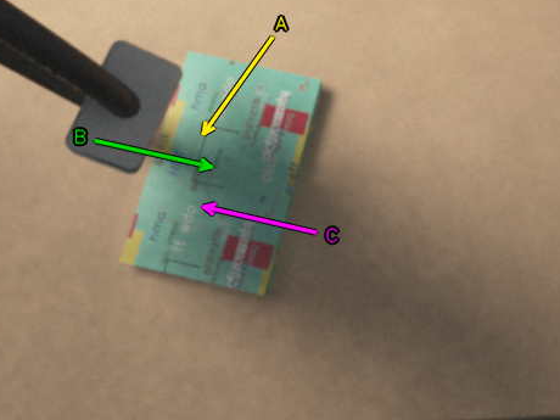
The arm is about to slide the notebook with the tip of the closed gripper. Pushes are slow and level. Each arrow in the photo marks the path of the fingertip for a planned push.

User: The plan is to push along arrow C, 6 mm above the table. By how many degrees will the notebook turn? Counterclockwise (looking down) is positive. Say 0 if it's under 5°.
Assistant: -28
